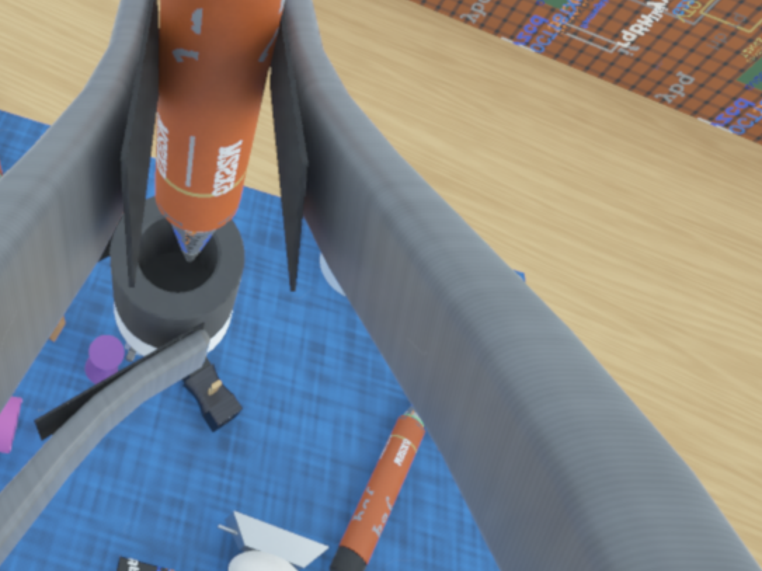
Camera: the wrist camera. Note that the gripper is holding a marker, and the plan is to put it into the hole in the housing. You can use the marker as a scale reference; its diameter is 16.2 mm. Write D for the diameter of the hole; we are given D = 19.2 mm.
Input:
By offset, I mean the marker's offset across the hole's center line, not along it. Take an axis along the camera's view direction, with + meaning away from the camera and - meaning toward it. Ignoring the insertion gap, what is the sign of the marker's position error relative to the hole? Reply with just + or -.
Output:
-

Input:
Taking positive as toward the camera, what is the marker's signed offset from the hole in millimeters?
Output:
+5 mm
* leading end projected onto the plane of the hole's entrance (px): x=188, y=271
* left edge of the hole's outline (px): x=137, y=247

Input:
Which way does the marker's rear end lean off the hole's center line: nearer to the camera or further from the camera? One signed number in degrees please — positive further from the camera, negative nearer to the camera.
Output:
0
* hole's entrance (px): x=177, y=251
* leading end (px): x=189, y=258
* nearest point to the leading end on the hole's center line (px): x=178, y=238
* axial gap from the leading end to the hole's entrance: 0.008 m
